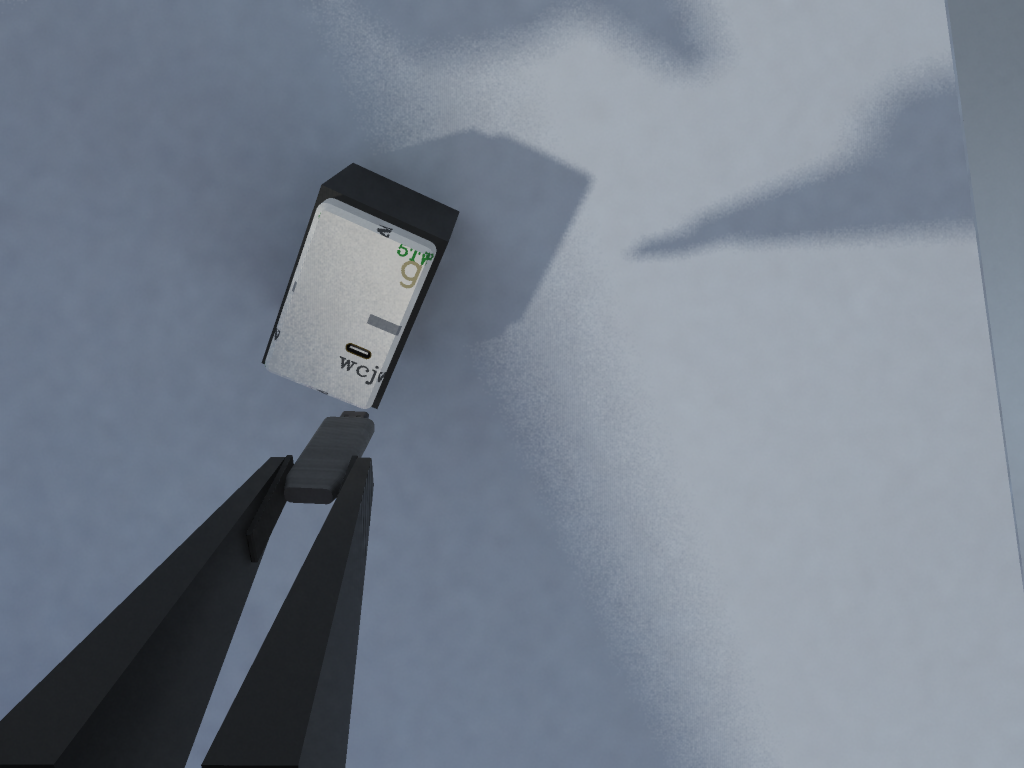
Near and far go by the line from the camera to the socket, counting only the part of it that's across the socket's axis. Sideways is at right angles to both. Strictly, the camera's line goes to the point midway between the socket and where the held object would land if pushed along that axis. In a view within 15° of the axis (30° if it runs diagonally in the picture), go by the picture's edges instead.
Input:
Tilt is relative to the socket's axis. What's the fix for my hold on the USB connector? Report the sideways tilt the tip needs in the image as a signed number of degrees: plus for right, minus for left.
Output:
-3°

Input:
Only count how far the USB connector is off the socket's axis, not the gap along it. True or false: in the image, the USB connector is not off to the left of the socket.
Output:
True

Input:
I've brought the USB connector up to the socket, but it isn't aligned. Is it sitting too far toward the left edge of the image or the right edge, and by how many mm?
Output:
The right edge, 8.0 mm

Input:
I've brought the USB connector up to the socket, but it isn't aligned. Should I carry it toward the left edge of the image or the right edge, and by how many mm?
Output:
The left edge, 8.0 mm

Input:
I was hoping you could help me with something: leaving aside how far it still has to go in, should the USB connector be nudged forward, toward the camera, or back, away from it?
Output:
forward

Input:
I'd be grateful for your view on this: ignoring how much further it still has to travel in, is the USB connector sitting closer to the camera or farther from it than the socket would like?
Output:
farther

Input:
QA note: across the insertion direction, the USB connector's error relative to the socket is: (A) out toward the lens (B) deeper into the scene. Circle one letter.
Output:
B

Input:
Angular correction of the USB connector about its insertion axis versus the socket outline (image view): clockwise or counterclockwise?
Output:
clockwise

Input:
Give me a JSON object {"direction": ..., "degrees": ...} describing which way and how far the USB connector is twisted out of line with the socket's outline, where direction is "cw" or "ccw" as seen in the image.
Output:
{"direction": "ccw", "degrees": 24}

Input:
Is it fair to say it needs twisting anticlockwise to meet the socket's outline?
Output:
No
